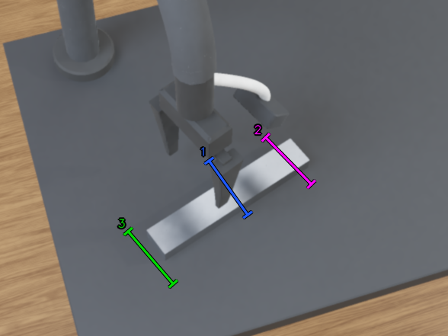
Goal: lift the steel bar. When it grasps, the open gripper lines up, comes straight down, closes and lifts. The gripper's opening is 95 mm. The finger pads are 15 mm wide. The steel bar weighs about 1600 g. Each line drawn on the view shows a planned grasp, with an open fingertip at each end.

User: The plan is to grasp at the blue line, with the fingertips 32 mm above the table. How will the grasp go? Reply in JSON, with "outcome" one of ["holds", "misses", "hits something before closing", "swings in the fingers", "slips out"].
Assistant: {"outcome": "misses"}
